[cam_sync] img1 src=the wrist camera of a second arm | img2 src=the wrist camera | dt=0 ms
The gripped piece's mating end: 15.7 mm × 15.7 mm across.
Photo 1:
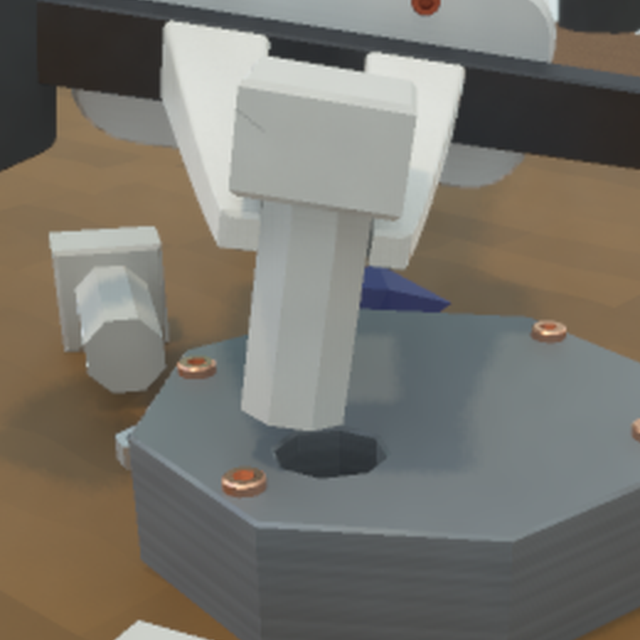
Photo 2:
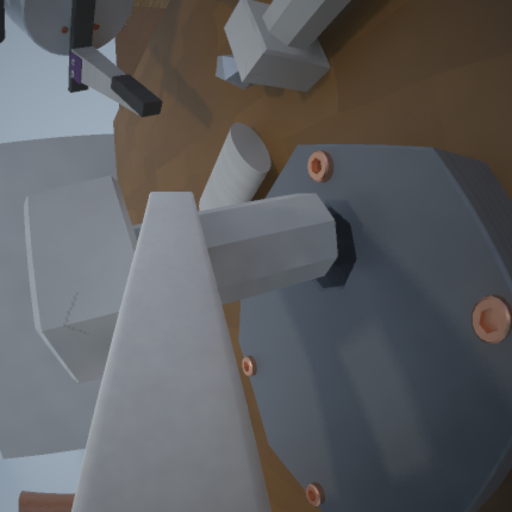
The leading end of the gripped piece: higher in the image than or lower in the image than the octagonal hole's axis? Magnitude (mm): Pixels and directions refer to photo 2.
3 mm higher

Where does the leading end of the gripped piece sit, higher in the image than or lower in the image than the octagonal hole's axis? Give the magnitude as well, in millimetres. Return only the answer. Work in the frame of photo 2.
3 mm higher

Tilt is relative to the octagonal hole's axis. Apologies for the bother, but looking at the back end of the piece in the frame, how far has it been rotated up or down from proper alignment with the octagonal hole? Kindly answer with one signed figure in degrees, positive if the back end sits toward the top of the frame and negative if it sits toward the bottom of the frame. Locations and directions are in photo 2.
-7°

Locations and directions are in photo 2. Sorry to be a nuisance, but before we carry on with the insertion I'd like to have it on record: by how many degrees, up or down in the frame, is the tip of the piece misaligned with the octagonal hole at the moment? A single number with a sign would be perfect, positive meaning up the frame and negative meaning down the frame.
+7°

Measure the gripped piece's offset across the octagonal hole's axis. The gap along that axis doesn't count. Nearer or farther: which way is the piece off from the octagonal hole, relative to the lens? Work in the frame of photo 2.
Nearer

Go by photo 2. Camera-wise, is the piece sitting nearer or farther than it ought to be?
nearer

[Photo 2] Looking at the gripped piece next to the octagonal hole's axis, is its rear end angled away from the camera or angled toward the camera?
away

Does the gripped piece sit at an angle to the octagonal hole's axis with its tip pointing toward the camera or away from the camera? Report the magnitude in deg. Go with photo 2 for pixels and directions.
5 degrees toward
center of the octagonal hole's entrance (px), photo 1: [330, 451]
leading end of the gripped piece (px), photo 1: [293, 409]
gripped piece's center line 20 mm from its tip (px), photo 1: [308, 285]
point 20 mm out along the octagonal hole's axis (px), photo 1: [327, 331]
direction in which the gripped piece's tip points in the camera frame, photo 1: [-0.16, 0.88, 0.45]
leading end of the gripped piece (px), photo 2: [311, 233]
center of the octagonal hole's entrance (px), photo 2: [325, 248]
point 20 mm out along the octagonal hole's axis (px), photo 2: [245, 256]
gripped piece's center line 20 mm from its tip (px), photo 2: [217, 255]
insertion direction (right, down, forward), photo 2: [0.95, -0.12, 0.27]
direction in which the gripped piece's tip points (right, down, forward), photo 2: [0.95, -0.24, 0.18]
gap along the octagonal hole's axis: 7 mm
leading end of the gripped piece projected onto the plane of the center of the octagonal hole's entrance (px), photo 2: [337, 232]
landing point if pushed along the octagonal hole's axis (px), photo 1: [295, 450]

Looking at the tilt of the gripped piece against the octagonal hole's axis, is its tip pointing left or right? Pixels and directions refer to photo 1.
left

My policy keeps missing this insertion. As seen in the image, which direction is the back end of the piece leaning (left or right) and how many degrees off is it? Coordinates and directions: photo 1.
Right, 8 degrees
